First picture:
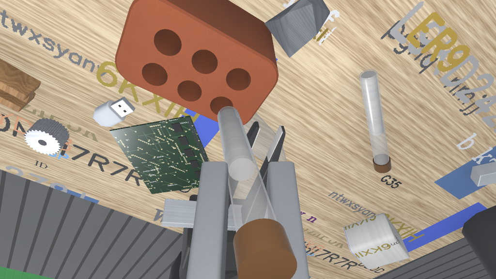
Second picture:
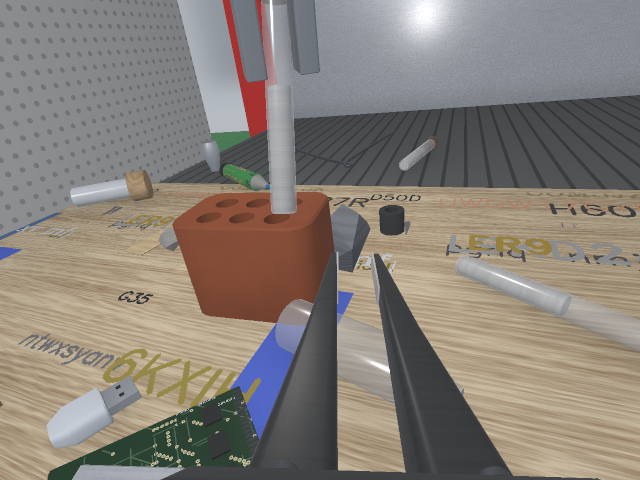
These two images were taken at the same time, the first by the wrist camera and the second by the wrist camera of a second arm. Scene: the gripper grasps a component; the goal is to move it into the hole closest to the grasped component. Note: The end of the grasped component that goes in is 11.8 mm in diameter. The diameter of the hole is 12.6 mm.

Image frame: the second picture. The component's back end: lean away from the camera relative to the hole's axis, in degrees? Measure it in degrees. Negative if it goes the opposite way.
+14
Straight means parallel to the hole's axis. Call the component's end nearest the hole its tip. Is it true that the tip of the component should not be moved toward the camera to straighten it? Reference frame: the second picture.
Yes
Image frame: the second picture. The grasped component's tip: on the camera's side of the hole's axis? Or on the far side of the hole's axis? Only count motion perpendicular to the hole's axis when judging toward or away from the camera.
camera's side
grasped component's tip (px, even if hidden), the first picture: x=228, y=115
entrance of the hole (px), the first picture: x=221, y=106
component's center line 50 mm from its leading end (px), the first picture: x=240, y=163
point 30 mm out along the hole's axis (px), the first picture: x=217, y=142
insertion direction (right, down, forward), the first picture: [0.00, -0.65, 0.76]
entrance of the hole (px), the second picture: x=276, y=218
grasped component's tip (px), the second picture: x=284, y=212
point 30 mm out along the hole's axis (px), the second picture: x=264, y=155
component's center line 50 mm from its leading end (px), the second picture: x=279, y=97
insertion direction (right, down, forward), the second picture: [0.12, 0.88, 0.46]
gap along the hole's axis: 3.5 mm
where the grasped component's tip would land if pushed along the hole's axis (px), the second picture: x=285, y=219
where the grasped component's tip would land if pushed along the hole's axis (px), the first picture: x=228, y=112
